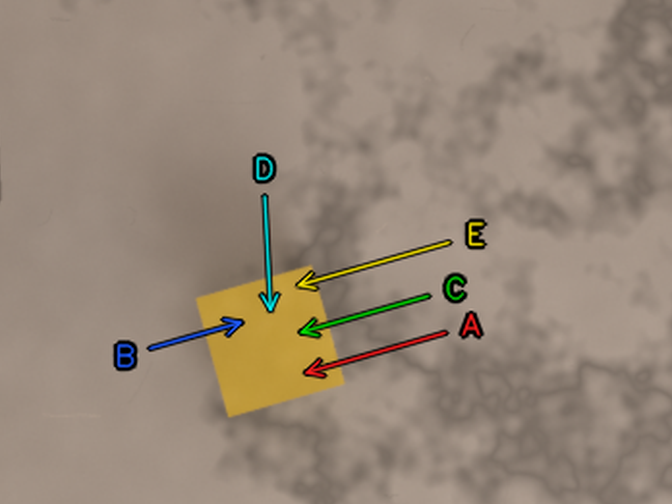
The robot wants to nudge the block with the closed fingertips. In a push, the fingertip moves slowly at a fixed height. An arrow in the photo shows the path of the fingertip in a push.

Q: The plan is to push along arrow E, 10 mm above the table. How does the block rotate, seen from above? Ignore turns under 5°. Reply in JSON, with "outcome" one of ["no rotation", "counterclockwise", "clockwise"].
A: {"outcome": "counterclockwise"}
